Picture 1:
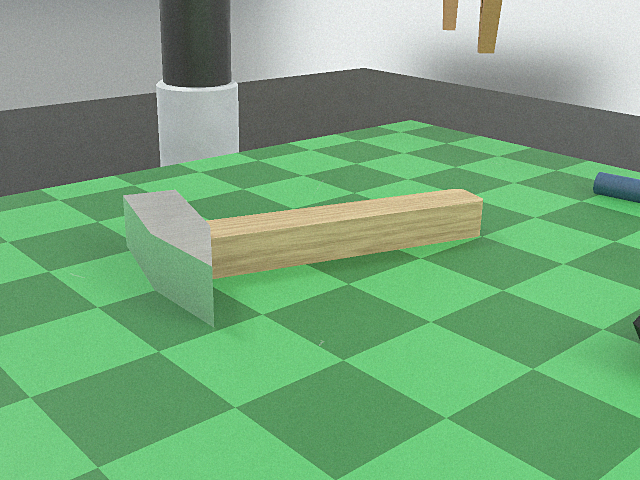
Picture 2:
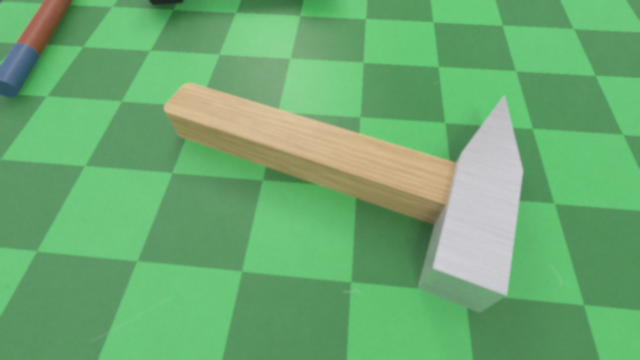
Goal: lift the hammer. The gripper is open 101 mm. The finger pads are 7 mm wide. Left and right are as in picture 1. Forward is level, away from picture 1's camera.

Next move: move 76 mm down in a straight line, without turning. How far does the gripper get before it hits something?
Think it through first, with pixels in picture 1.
Path of the gripper's tip: (465, 40) to (453, 176)
Height above the table: 118 mm to 42 mm
Nothing is in the way.
Answer: All the way
